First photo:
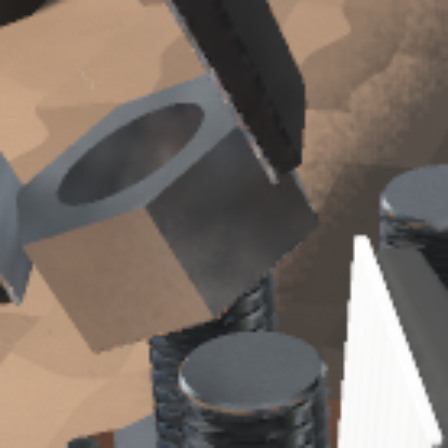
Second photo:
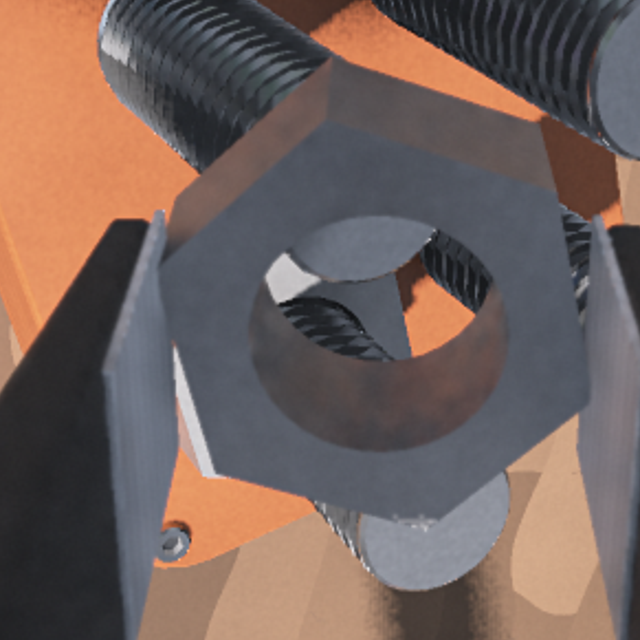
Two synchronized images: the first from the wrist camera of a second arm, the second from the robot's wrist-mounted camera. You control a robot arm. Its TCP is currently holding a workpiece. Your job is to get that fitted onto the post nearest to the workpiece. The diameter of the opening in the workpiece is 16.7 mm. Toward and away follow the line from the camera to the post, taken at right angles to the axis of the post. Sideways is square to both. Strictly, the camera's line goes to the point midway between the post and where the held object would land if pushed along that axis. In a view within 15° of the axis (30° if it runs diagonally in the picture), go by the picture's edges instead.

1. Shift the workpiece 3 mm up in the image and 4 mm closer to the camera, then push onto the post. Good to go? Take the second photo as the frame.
Not yet. That move goes the wrong way. Tilt the workpiece's rear end 17° up in the image and 20° farther from the camera, pivoting on its leading end. Shift the workpiece 3 mm up in the image and 4 mm farther from the camera. Then slide it straight on.
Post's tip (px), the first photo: [251, 366]
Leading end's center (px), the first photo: [198, 262]
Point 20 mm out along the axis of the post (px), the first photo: [240, 194]
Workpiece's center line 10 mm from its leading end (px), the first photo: [148, 182]
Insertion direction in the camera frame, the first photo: [0.07, 0.81, 0.58]
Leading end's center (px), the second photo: [379, 256]
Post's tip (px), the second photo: [366, 194]
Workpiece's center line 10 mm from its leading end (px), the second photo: [379, 315]
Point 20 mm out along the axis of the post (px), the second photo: [490, 291]
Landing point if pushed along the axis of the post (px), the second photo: [310, 198]
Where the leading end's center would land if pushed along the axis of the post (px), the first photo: [206, 365]
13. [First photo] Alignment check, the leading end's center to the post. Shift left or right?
Right
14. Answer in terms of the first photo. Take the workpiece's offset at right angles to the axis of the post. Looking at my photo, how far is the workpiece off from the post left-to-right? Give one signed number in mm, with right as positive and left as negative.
-5 mm
